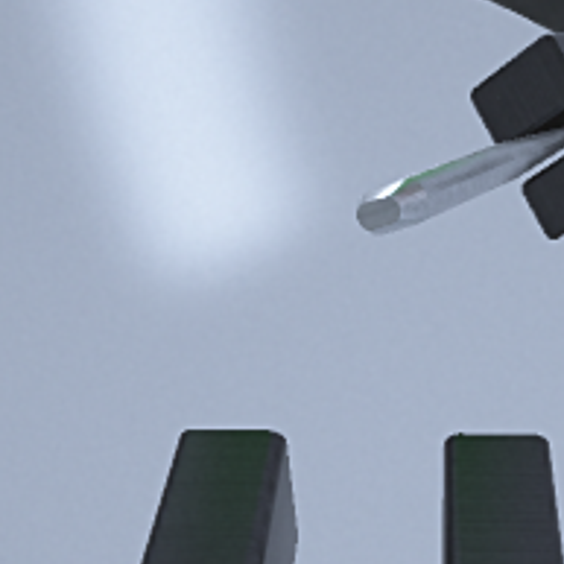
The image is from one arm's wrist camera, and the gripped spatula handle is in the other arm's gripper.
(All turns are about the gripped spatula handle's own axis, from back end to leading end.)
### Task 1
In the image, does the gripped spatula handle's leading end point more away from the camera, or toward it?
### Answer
Toward
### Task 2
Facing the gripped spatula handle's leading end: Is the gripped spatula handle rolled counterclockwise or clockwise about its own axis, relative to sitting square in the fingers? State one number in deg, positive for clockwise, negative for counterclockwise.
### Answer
+14
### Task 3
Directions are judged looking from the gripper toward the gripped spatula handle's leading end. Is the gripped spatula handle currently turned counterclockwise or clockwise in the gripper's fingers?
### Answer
Counterclockwise
